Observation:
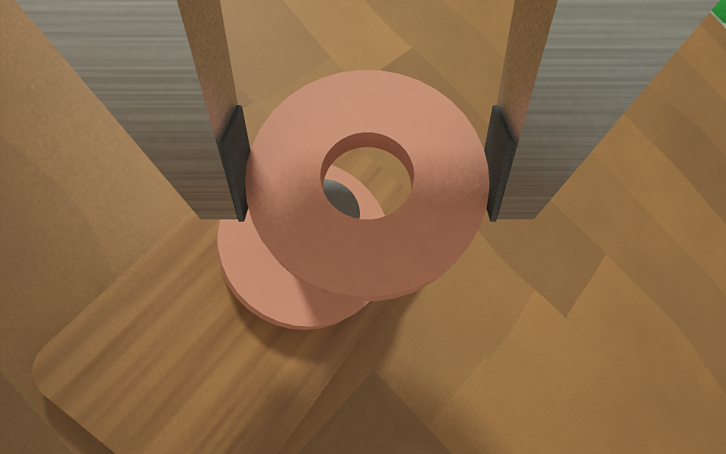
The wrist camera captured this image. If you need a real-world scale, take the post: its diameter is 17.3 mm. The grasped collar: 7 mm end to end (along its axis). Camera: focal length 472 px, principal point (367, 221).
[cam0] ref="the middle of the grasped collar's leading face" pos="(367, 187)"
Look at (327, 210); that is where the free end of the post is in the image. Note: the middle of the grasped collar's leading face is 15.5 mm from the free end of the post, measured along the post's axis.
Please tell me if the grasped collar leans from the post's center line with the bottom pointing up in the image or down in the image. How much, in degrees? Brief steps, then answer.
Bottom at (367, 187)
10 mm back along its center line: (367, 169)
If it were straight, that would be at (381, 168)
The difference has a component of 2.4 px down in the image
At about 4.26 px/mm, that's 2.4 / 4.26 = 0.6 mm
Its top leans asin(0.6 / 10) = 3° that way, so its bottom points up in the image
So: 3 degrees up
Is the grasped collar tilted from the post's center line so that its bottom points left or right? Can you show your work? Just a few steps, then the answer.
Bottom at (367, 187)
10 mm back along its center line: (367, 169)
If it were straight, that would be at (381, 168)
The difference has a component of 14.0 px left
At about 4.54 px/mm, that's 14.0 / 4.54 = 3.1 mm
Its top leans asin(3.1 / 10) = 18° that way, so its bottom points right
So: Right
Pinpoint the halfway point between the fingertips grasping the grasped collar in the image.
(367, 200)
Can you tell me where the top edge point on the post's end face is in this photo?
(328, 179)
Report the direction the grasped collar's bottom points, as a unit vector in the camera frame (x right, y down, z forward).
[0.00, 0.30, 0.96]
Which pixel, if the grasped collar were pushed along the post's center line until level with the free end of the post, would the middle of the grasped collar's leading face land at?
(348, 210)
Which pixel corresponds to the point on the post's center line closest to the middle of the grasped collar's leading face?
(343, 185)
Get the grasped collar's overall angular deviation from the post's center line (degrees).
18
